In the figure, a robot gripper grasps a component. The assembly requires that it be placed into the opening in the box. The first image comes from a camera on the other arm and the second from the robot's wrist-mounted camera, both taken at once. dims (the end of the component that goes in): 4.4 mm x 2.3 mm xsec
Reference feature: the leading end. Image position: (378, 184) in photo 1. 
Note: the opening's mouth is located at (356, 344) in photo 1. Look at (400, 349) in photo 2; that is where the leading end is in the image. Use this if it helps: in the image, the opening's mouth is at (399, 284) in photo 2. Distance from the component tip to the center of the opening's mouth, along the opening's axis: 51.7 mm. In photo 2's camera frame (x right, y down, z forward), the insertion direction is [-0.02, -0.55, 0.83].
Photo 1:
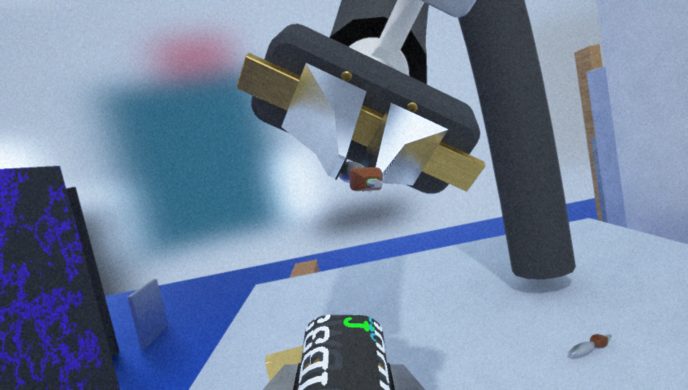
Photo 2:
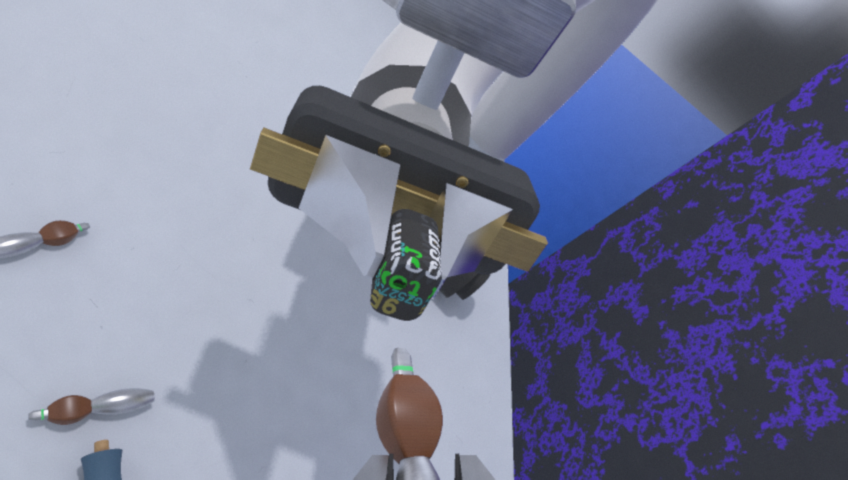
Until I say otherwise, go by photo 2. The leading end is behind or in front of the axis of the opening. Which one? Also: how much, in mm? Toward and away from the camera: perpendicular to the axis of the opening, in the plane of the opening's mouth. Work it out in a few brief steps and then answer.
Photo 2: leading end at (400, 349), opening at (399, 284)
Photo 1: leading end at (378, 184), opening at (356, 344)
Let g be the gap along the axis, d the offset away from photo 2's camera, and s the offset to the right in photo 2
s ≈ 0.5 mm
In photo 2 it looks 13.7 mm out along the axis: 0.62 g + 0.78 d = 13.7
In photo 1 it looks 50.0 mm out along the axis: 0.65 g - 0.69 d + 0.31 s = 50.0
Solving: g = 51.7 mm, d = -23.5 mm
Answer: in front, 23.5 mm

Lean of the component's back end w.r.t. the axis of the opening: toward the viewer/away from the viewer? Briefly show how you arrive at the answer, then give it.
If it were straight, the component would be seen about 45° from end-on
It's seen about 61° from end-on
Its back end leans 61 - 45 = 16° away from the viewer, so its leading end points toward the viewer
Answer: away

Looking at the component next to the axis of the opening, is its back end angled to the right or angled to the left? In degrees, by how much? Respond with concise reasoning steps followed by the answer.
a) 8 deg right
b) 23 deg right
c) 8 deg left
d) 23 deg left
Leading end at (400, 349)
20 mm back along its center line: (412, 444)
If it were straight, that would be at (398, 430)
The difference has a component of 15.1 px to the right
At about 5.47 px/mm, that's 15.1 / 5.47 = 2.8 mm
Its back end leans asin(2.8 / 20) = 8° that way, so its leading end points to the left
Answer: a

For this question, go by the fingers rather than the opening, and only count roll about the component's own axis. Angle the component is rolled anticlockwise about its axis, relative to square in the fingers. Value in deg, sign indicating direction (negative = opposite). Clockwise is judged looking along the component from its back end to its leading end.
-24

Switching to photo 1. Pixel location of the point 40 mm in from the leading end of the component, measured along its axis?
(349, 171)

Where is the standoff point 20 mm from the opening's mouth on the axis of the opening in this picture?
(354, 296)

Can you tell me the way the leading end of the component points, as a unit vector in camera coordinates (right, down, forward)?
[0.23, 0.16, -0.96]

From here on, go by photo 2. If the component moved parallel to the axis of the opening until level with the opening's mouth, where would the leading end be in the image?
(402, 221)

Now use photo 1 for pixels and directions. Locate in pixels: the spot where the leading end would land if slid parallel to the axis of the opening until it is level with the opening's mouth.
(395, 265)

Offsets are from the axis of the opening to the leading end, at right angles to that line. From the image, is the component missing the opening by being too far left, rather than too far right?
No

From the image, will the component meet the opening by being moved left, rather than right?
Yes

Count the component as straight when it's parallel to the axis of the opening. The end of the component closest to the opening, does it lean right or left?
It leans right.

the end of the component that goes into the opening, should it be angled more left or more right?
left
